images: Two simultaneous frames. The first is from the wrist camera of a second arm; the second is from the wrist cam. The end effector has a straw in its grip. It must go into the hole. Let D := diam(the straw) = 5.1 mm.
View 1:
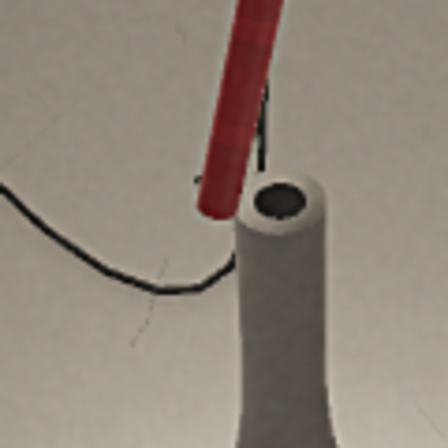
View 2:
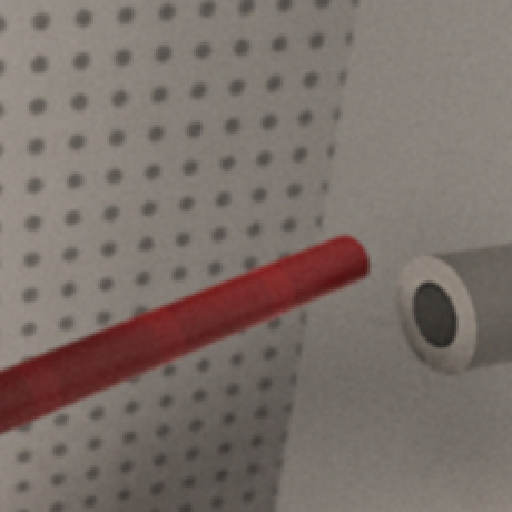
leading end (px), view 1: (216, 207)
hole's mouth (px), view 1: (280, 200)
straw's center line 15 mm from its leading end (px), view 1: (239, 100)
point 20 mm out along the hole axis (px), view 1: (277, 72)
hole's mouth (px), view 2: (434, 314)
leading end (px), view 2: (350, 258)
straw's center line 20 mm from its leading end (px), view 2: (200, 320)
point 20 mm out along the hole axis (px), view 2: (251, 345)
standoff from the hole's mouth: 3.9 mm
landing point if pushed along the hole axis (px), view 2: (383, 253)
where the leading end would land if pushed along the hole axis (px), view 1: (218, 231)
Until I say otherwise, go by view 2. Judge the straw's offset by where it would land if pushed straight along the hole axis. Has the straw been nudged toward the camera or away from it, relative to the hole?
Away from it
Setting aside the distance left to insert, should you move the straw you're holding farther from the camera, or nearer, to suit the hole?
Nearer
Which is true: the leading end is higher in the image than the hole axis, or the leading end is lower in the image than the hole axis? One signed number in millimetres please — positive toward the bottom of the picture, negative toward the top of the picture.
-6.8
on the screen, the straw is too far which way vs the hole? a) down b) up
b
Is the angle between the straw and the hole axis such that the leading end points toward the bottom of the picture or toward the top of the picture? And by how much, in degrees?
11.1 degrees up
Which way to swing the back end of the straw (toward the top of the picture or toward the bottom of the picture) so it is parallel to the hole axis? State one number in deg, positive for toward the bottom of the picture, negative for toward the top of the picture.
-11.1
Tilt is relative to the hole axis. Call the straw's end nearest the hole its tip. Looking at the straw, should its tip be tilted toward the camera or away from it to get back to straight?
toward
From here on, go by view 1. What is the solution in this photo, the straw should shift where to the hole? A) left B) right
B
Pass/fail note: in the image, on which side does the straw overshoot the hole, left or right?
Left
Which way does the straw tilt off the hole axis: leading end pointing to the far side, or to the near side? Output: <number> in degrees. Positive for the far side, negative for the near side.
-7.2
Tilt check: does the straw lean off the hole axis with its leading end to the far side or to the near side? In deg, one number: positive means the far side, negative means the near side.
-7.2
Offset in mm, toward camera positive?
4.8 mm
